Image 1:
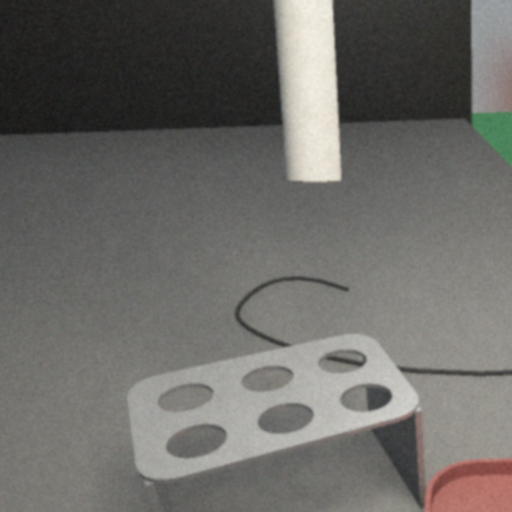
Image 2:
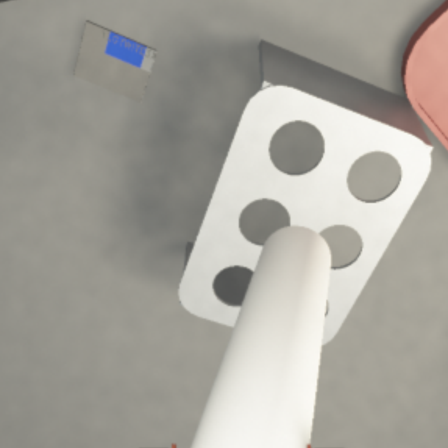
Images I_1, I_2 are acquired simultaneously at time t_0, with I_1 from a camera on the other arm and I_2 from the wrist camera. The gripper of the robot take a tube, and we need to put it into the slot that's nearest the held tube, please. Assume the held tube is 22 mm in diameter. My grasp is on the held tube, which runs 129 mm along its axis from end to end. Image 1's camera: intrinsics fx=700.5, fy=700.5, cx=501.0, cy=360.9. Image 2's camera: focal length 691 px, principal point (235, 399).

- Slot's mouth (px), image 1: (342, 361)
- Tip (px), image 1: (314, 182)
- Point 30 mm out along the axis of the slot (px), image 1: (336, 304)
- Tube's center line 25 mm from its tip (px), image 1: (310, 119)
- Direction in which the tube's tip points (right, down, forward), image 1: [-0.02, 0.95, 0.30]
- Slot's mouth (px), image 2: (296, 148)
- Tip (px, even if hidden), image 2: (295, 259)
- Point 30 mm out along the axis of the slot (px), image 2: (301, 181)
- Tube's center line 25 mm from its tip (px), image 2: (288, 290)
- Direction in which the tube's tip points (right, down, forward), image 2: [0.16, -0.53, 0.83]
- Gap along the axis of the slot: 85.0 mm
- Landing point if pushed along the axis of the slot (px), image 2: (283, 149)
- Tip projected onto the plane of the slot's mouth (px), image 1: (335, 357)
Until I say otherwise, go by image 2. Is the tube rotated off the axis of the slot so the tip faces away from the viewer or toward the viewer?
Away
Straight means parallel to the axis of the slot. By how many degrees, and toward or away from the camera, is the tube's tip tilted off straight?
11 degrees, away from the camera.
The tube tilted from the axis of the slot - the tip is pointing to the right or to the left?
Right
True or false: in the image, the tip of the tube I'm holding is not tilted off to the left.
True
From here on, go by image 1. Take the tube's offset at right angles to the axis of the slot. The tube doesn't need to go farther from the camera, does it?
No, it doesn't.
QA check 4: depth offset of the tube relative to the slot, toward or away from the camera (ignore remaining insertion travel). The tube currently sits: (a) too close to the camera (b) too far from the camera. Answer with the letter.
b
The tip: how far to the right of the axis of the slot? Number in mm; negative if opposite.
-3.1
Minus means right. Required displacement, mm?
-3.1 mm
